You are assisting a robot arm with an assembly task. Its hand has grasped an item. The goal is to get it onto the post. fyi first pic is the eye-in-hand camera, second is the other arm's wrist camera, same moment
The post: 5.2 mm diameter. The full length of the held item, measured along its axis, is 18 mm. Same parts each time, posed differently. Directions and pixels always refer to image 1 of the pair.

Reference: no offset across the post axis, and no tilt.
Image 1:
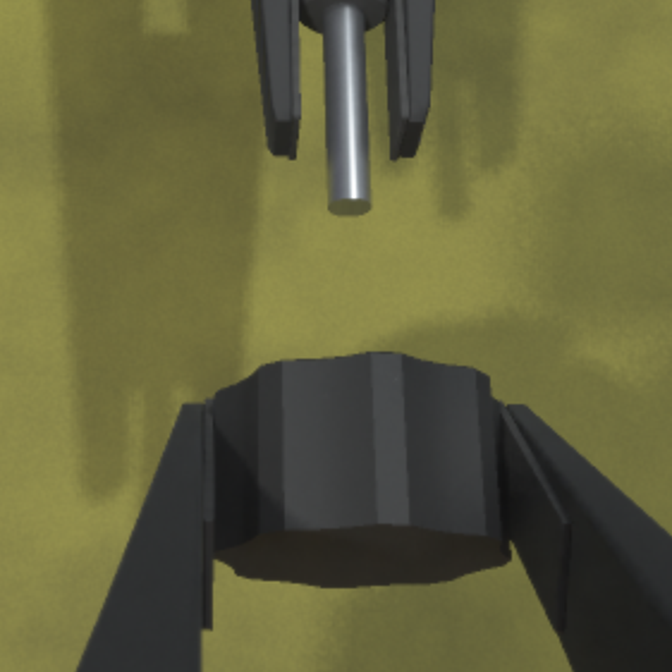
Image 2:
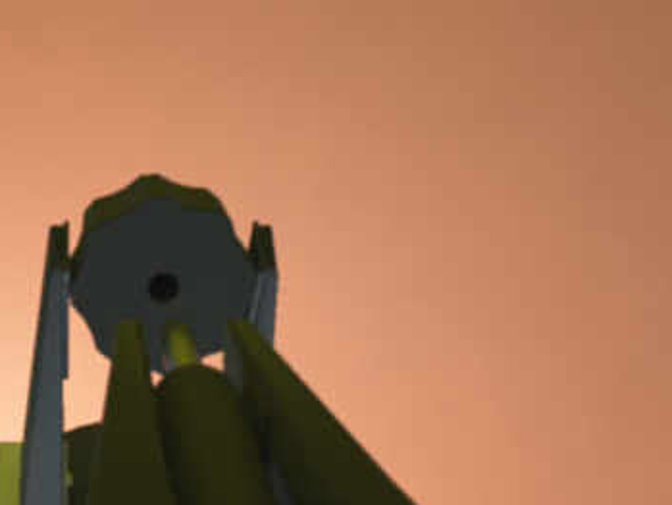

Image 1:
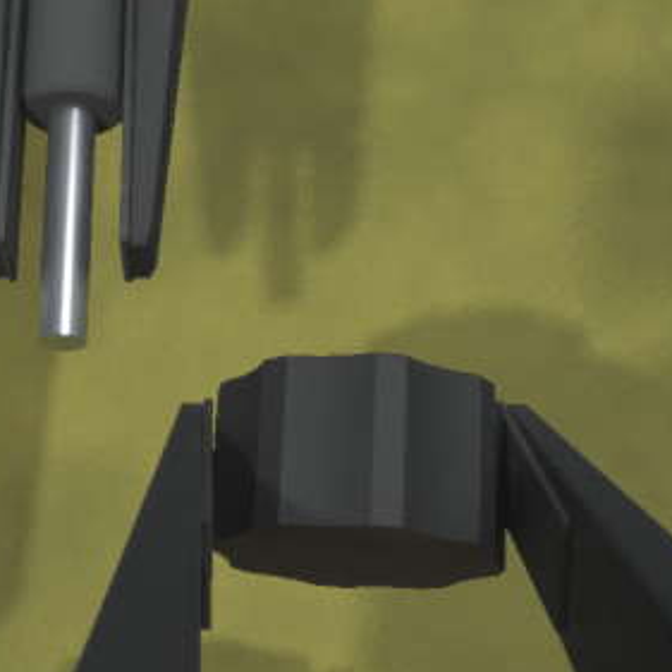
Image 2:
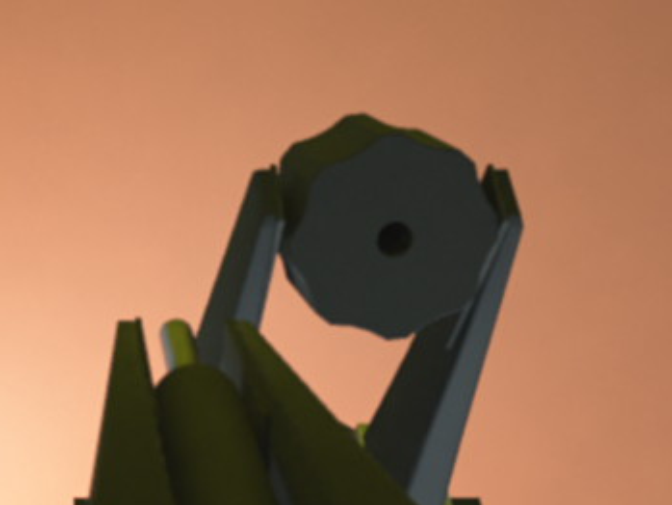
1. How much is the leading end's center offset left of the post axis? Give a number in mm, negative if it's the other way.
-31.8
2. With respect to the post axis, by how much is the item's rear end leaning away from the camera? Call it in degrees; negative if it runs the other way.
0

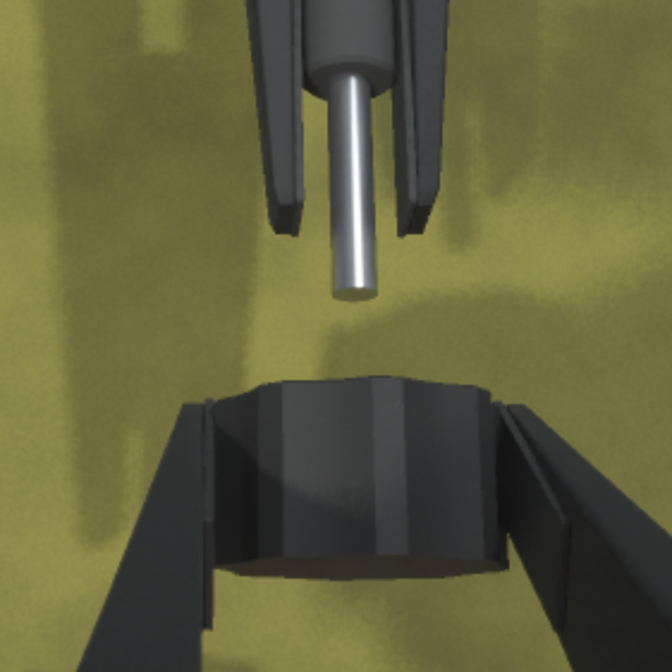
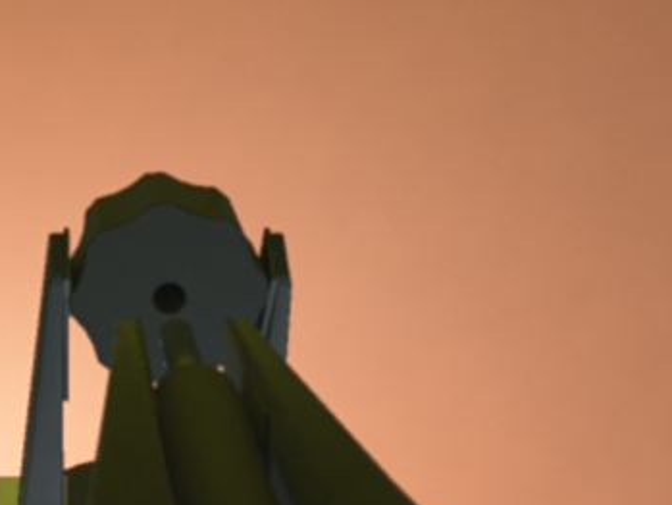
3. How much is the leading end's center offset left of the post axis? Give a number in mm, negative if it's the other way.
0.2
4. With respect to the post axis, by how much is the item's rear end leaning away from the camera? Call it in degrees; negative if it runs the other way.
4

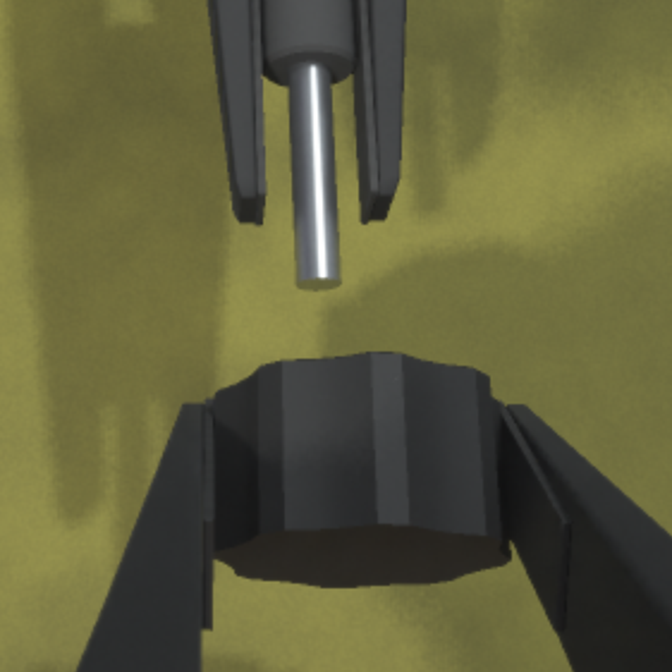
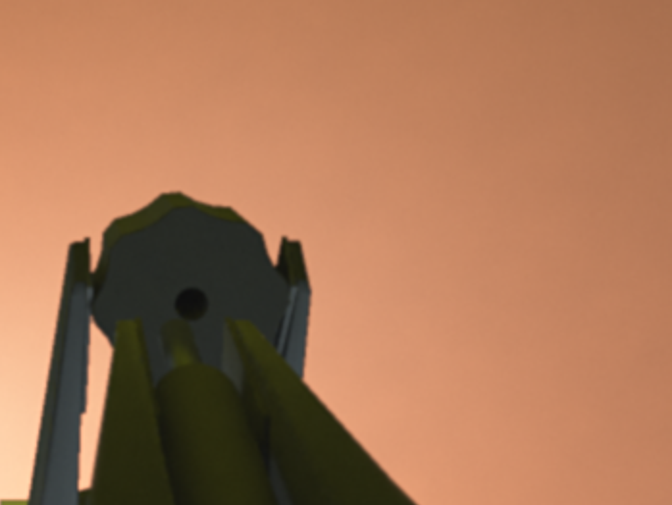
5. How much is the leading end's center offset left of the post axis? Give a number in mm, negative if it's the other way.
-3.6
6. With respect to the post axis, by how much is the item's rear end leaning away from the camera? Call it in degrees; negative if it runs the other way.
-6

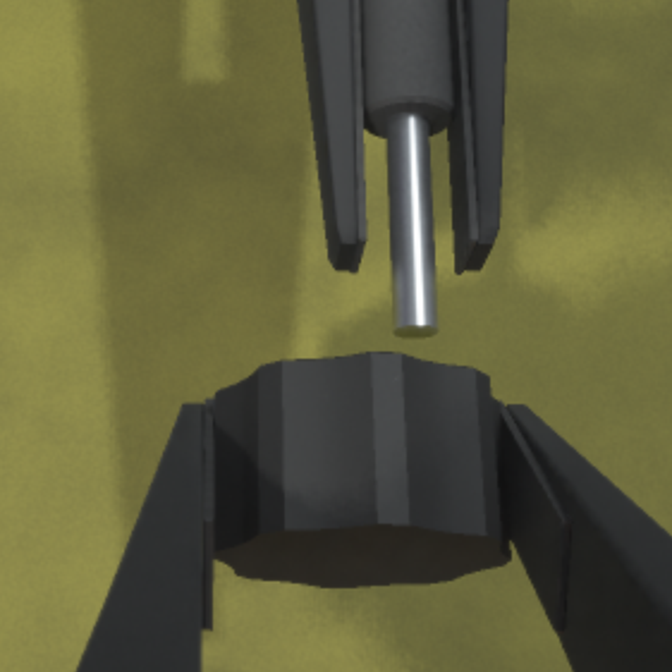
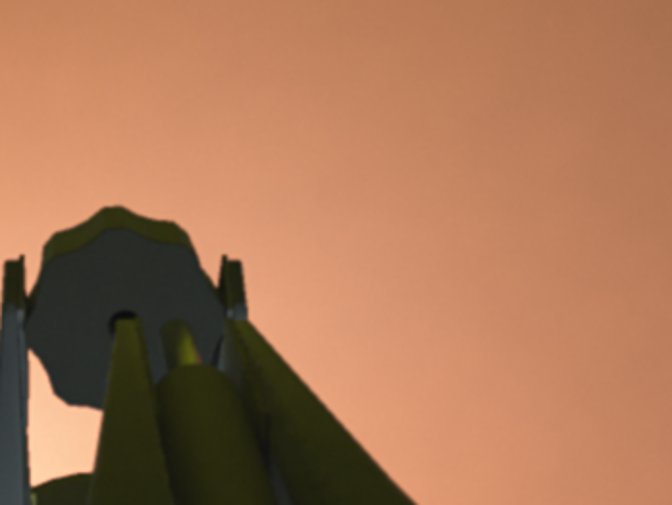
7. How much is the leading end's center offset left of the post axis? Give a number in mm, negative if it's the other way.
6.9
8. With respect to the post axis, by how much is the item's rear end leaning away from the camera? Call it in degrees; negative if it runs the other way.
-3

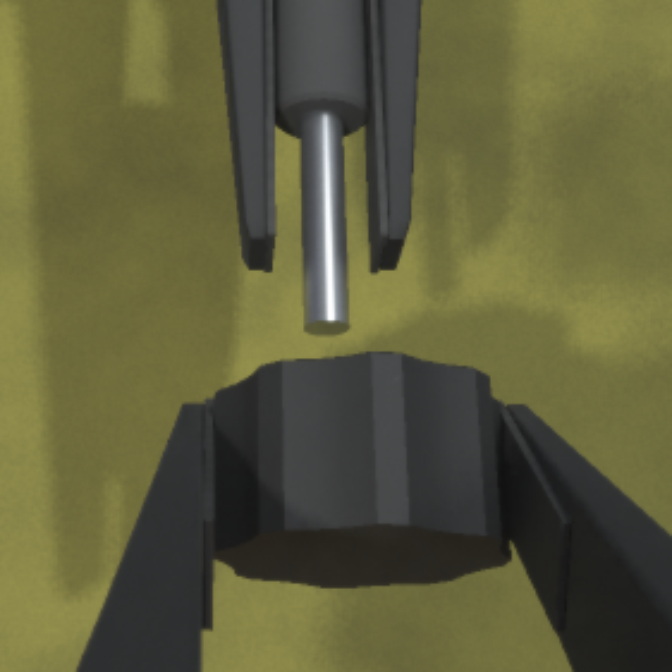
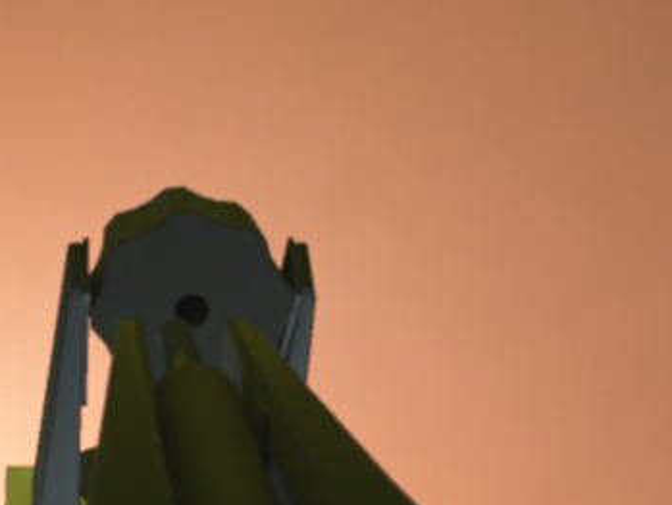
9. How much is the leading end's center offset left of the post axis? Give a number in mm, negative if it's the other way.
-3.0
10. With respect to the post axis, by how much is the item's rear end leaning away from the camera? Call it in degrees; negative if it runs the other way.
0
